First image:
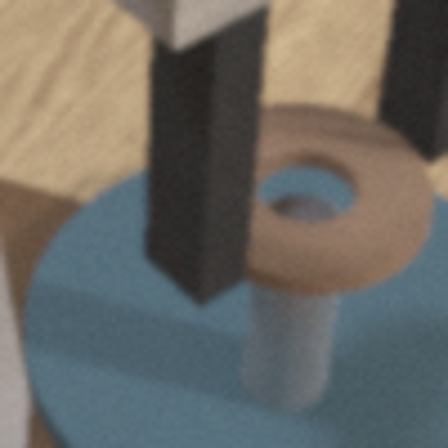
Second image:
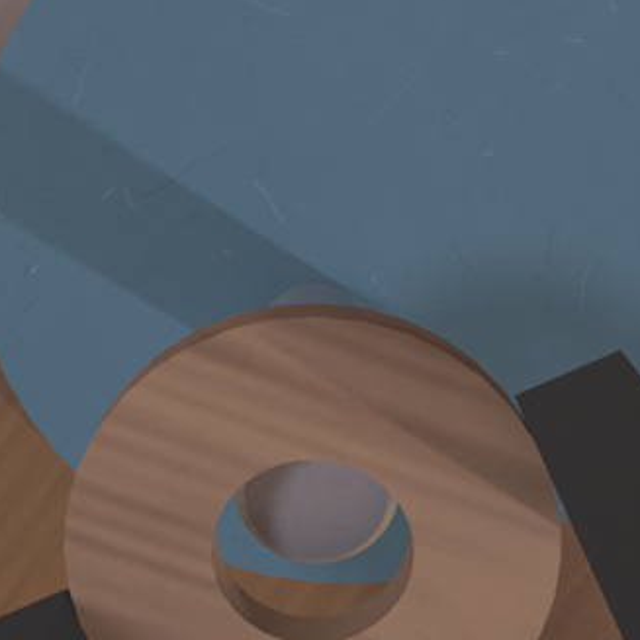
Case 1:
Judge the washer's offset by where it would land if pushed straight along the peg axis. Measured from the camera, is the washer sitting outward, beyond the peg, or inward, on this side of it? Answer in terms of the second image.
Outward
